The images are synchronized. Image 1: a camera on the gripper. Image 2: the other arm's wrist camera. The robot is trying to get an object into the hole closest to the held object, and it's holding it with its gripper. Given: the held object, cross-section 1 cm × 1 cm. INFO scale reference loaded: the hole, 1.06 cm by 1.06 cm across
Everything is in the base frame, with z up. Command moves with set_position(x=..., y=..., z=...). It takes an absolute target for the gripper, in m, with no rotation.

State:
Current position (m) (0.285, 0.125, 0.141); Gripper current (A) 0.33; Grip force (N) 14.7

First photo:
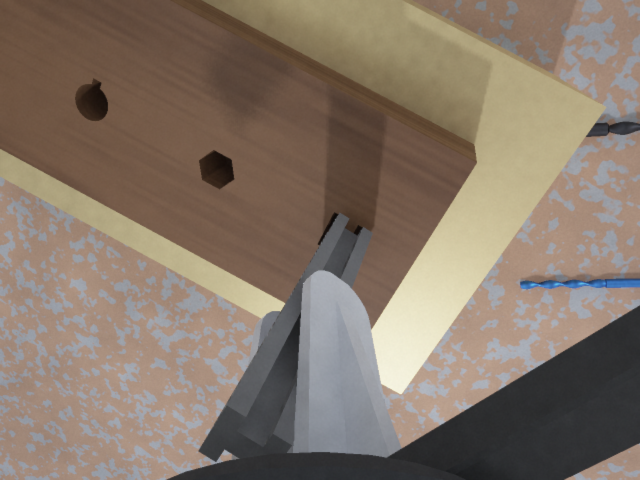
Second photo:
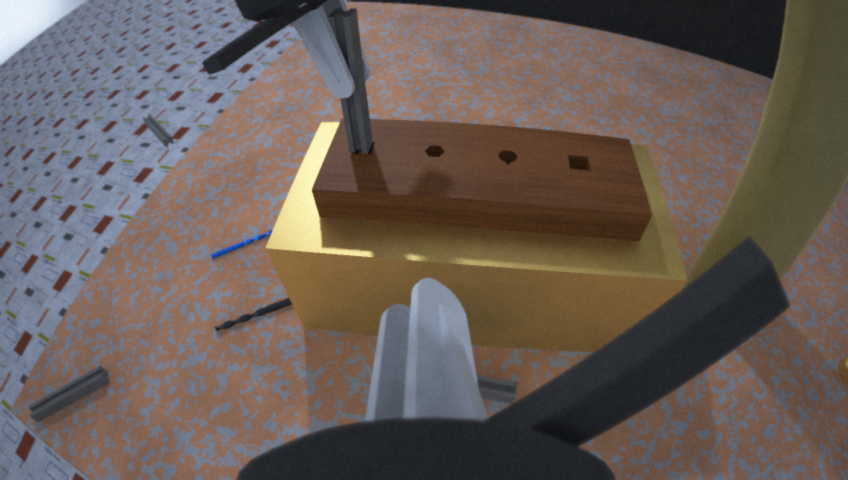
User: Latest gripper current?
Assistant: 0.33 A
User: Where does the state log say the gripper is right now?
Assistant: (0.285, 0.125, 0.141)
